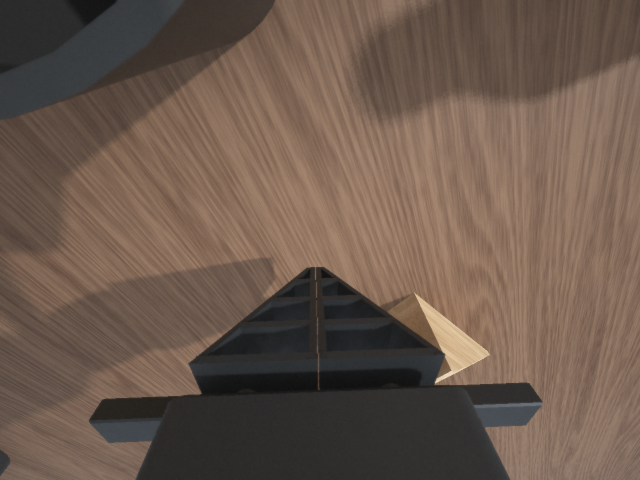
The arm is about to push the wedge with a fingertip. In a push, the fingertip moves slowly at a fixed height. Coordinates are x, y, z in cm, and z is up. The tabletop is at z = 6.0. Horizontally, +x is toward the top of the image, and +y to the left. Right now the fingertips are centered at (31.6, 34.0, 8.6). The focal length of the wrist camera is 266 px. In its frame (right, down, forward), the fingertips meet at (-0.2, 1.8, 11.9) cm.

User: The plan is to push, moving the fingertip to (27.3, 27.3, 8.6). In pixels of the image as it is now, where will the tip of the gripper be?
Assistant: (441, 340)

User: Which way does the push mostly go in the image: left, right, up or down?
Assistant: right

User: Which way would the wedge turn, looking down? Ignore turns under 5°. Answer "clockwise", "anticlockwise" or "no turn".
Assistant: clockwise

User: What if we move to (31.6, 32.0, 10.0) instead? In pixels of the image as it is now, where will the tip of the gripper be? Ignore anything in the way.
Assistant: (365, 302)

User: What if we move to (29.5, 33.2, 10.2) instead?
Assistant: (336, 342)
